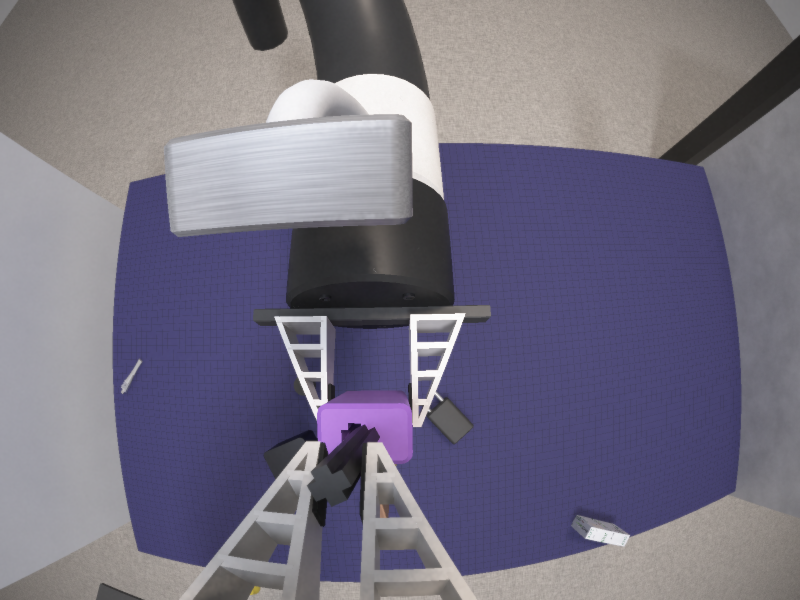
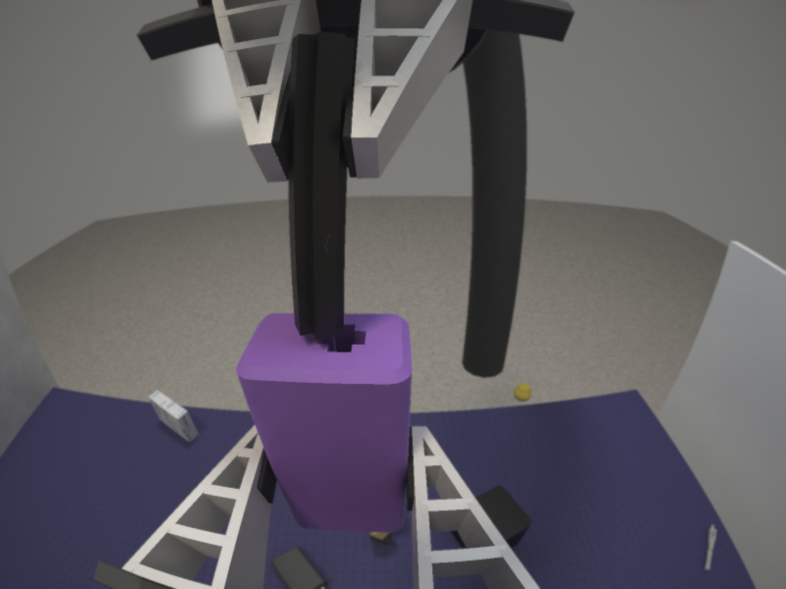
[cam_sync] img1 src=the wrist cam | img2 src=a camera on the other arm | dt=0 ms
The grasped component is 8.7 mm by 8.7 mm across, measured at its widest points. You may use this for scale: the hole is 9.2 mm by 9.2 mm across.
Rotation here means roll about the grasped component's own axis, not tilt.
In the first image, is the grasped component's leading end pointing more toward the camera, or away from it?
away
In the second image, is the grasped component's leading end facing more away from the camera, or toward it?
away
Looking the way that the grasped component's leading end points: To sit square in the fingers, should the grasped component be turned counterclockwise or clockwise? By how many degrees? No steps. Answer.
clockwise, 28°
